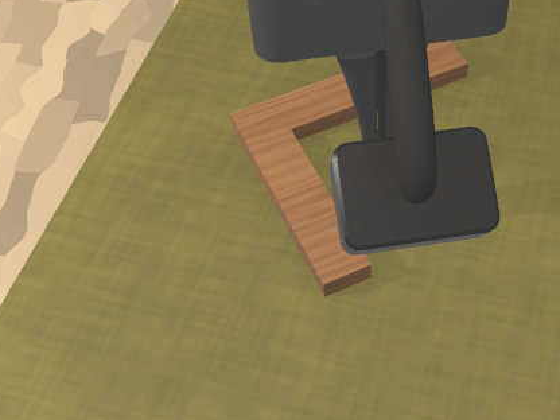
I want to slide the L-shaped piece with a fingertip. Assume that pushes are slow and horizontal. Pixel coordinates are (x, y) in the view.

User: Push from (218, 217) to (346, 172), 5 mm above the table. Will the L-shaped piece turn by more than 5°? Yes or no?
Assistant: Yes

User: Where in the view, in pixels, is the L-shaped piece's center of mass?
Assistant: (334, 139)

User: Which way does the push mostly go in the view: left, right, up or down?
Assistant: right
